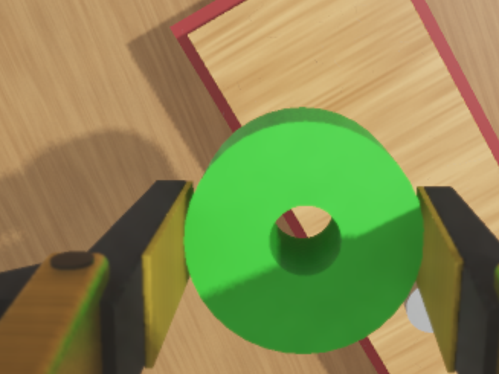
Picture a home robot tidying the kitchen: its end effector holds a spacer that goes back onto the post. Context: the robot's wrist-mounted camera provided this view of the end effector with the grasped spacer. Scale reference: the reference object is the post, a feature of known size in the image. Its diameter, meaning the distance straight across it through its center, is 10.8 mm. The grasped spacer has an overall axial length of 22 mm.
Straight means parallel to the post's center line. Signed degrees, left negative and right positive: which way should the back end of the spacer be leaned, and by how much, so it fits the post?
-2.1°
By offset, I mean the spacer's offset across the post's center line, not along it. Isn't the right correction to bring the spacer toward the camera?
No
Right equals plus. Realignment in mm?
20.0 mm
